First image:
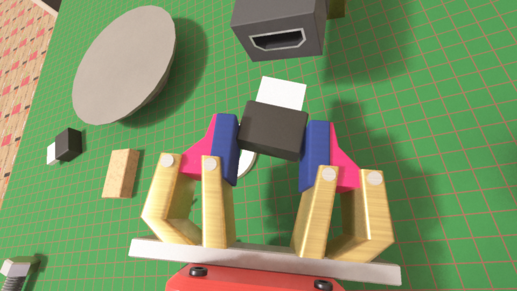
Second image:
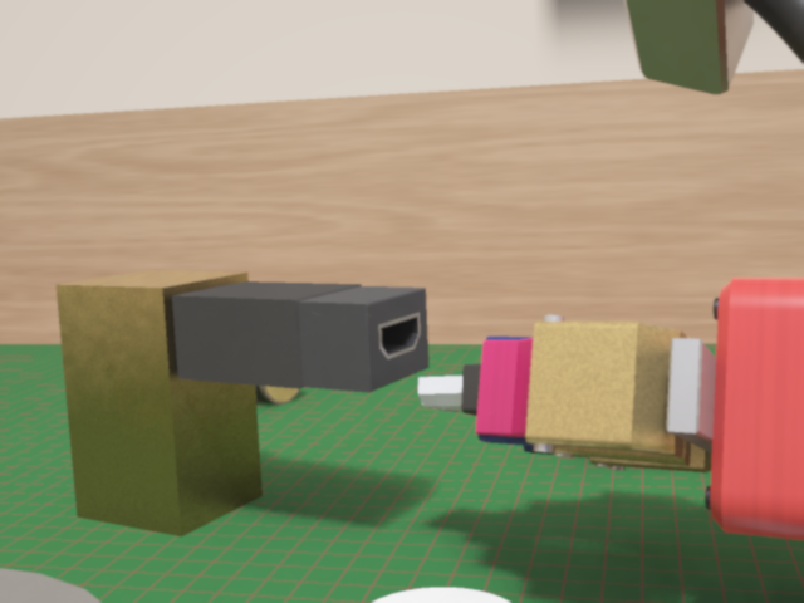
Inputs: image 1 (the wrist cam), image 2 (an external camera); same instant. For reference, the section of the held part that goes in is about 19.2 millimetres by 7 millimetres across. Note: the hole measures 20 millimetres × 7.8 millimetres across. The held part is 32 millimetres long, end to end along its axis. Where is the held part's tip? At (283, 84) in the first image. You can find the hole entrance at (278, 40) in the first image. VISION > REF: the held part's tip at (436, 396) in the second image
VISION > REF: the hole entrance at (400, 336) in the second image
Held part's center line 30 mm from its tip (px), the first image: (268, 146)
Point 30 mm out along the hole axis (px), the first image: (266, 109)
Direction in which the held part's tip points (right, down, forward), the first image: [0.24, -0.91, 0.33]
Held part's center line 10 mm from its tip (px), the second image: (470, 395)
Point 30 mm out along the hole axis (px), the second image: (504, 341)
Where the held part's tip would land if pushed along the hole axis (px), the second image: (402, 393)
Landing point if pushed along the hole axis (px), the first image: (287, 64)

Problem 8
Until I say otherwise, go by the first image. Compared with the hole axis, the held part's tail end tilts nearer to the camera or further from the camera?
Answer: Nearer

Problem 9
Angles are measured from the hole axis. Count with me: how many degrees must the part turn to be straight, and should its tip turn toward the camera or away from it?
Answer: 5 degrees, toward the camera.

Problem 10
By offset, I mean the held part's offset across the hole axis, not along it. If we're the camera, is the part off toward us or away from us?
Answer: away from us

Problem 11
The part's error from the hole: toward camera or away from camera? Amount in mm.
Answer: Away from camera, 14.4 mm.

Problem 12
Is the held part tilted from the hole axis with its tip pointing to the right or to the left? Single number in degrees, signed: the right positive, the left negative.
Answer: 4

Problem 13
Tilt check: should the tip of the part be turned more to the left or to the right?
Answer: left

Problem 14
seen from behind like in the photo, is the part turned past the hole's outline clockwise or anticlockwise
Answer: clockwise

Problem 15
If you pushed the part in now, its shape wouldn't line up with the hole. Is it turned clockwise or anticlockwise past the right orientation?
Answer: It's turned clockwise past it.
